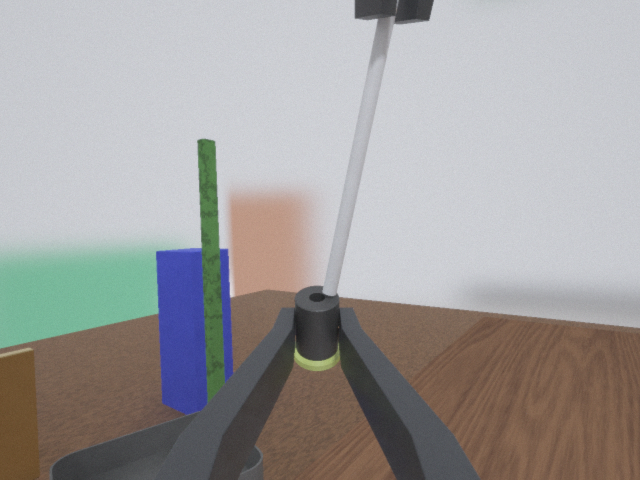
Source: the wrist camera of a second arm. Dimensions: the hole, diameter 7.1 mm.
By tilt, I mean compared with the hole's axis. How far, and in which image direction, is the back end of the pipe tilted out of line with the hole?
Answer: 10° to the right
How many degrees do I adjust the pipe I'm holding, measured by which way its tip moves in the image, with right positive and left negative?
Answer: 10°
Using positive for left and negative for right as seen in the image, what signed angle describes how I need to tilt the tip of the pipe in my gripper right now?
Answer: -10°
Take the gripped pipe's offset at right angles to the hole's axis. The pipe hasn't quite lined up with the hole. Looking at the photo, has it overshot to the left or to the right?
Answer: It has overshot to the right.
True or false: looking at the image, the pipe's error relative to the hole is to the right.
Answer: True
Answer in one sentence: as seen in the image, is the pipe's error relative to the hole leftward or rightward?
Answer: Its error is rightward.
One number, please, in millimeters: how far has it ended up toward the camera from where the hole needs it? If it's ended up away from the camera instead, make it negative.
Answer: -1.6 mm
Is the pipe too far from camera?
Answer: Yes
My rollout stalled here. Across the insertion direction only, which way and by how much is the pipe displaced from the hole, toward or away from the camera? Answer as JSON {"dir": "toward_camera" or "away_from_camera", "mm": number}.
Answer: {"dir": "away_from_camera", "mm": 1.6}
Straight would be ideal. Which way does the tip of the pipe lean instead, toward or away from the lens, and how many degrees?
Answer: Toward the lens, 11°
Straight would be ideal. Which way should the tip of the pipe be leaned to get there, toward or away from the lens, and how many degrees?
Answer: Away from the lens, 11°
